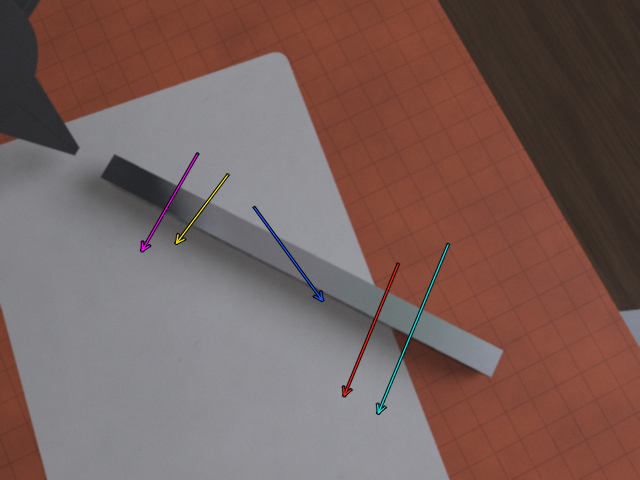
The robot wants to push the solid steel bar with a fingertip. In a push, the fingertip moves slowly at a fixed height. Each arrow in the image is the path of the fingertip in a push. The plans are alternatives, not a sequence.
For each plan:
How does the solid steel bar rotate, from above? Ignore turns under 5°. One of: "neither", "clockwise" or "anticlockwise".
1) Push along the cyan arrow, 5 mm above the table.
clockwise
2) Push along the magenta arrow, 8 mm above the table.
anticlockwise
